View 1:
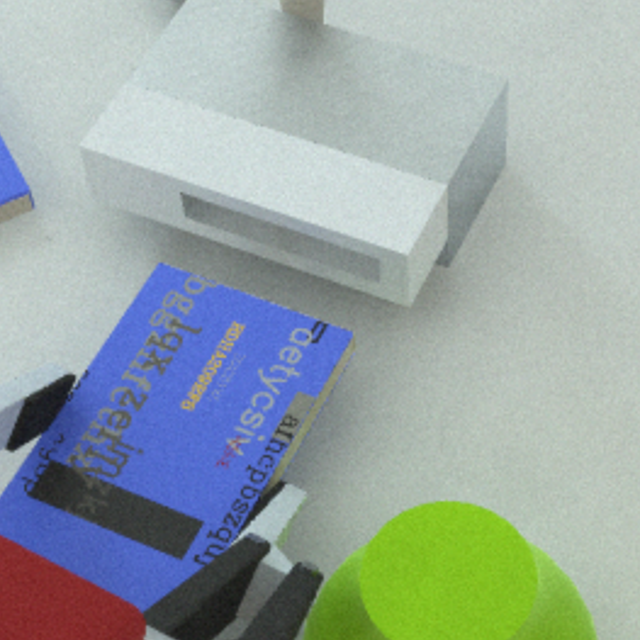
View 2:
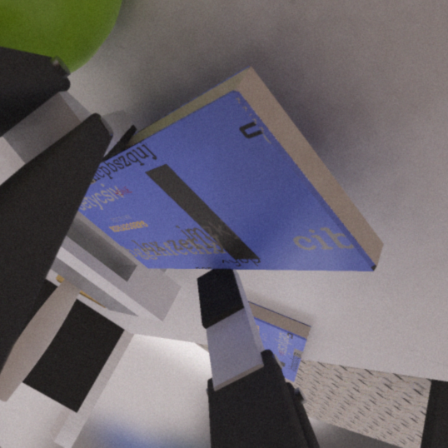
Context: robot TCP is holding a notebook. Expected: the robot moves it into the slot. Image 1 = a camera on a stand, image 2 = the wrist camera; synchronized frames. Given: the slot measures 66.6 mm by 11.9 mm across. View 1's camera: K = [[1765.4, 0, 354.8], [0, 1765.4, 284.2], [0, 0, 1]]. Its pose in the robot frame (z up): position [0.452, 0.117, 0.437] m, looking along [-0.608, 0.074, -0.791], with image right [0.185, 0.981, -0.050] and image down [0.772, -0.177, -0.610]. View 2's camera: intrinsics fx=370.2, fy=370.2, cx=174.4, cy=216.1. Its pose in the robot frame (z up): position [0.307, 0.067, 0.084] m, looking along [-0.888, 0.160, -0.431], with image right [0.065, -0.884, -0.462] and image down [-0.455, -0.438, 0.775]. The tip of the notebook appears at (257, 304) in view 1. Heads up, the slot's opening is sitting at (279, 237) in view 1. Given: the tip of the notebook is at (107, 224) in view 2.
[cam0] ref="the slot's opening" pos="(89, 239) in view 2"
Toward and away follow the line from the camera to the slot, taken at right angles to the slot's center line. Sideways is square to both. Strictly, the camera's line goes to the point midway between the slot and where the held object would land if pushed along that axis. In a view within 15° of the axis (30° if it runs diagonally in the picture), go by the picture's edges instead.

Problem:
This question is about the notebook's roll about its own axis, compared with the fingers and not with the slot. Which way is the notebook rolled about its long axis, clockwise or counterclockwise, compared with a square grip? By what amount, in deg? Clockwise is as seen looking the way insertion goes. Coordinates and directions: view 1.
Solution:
counterclockwise, 12°
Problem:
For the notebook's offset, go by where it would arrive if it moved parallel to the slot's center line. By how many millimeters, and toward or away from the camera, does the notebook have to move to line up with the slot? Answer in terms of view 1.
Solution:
4.8 mm toward the camera.
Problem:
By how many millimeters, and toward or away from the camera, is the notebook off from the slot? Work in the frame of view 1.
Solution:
4.8 mm away from the camera.
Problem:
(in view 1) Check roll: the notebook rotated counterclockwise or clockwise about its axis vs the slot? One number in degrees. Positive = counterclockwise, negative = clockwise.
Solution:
-1
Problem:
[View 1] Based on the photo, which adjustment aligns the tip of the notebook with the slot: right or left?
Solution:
left
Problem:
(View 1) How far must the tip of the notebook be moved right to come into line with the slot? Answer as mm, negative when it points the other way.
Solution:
-4.9
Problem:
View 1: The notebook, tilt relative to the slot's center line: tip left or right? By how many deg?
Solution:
0°
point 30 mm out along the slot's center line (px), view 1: (233, 311)
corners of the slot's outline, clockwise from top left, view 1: (180, 192), (379, 259), (381, 284), (185, 217)
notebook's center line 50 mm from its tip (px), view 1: (175, 434)
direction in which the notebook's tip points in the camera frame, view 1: [0.43, -0.73, 0.54]
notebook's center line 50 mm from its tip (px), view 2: (160, 213)
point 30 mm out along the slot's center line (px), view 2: (112, 236)
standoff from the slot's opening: 21.0 mm
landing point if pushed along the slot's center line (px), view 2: (91, 228)
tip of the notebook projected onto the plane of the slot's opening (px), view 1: (289, 253)
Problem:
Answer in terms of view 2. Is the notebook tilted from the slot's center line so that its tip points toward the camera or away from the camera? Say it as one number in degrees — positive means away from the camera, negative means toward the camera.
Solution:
0
